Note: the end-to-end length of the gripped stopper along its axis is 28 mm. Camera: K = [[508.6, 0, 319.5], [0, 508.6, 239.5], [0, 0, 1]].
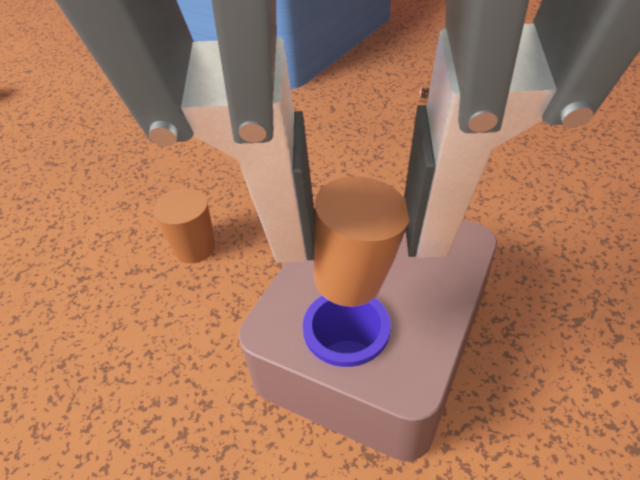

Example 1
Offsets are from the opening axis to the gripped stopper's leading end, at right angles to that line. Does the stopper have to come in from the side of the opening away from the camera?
No
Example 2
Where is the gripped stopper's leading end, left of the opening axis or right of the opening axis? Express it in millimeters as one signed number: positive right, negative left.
1
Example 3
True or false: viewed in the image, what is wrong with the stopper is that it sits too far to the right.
True
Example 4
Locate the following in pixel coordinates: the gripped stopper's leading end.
x=347, y=279
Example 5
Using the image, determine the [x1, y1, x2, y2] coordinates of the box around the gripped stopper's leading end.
[314, 254, 380, 306]
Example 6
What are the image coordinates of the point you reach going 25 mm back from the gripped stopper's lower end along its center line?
x=360, y=216
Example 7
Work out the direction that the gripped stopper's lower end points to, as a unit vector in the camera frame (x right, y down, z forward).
[-0.10, 0.70, 0.71]
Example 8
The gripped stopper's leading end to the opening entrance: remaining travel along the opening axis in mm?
29 mm
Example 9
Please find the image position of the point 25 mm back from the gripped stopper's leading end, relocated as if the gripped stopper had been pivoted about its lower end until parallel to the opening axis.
x=345, y=215
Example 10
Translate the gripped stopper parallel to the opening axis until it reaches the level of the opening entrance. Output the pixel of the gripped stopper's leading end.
x=349, y=335
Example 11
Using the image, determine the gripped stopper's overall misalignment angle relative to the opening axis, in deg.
8.7°
